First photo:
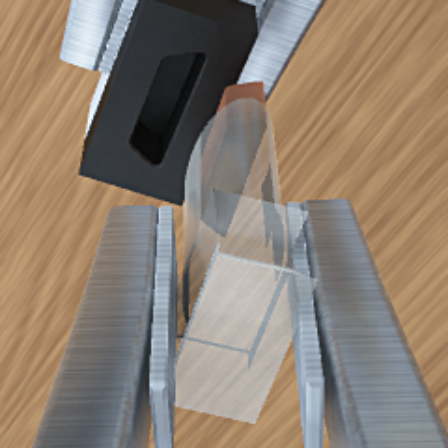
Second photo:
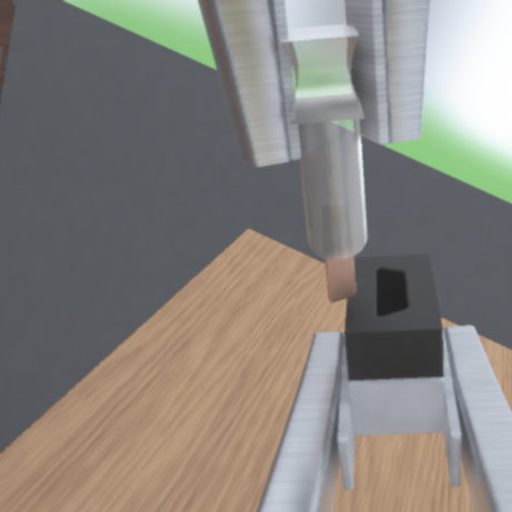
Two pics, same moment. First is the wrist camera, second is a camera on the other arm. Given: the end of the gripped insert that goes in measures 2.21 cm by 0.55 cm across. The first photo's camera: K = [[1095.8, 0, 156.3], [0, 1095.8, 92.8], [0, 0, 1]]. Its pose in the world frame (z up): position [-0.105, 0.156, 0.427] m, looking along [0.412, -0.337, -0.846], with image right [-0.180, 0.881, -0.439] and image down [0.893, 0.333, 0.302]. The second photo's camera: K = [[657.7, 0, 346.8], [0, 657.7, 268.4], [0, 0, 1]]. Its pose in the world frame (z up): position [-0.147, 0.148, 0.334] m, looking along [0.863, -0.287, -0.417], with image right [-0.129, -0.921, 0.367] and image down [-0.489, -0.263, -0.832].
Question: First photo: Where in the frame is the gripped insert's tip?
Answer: [227, 132]
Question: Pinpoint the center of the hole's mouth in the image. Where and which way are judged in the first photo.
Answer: [164, 107]
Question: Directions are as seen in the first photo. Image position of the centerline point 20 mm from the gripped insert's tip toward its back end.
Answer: [229, 204]
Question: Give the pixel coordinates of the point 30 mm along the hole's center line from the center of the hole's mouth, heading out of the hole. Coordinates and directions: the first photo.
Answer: [158, 216]
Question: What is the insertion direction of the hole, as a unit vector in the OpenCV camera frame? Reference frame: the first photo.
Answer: [0.04, -0.50, 0.87]
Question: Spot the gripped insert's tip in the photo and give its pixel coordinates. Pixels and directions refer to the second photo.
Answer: [341, 279]
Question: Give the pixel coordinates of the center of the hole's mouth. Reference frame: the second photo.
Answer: [391, 289]
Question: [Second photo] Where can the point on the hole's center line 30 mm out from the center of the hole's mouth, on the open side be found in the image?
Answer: [383, 151]
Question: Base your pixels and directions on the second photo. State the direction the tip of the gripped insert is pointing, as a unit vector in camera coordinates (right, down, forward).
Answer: [0.08, 0.91, 0.42]
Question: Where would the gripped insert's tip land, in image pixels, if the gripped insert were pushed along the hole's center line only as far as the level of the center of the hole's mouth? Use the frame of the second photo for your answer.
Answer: [342, 294]
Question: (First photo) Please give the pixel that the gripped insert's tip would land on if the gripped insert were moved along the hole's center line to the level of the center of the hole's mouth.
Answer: [226, 120]
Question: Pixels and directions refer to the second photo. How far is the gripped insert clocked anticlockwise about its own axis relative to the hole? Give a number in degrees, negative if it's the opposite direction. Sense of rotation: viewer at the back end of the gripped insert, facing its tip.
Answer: 4
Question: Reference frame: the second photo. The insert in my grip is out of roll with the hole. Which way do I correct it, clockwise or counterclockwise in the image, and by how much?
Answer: Clockwise, by 4°.
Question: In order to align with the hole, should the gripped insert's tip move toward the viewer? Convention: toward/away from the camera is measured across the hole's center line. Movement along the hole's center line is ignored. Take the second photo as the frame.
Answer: No
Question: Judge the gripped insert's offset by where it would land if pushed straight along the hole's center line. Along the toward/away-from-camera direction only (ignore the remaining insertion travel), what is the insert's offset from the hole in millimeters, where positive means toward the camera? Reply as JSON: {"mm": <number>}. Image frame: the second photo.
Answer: {"mm": 0.9}
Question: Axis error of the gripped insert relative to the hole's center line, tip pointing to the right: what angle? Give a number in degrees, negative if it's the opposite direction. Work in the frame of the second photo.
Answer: 0
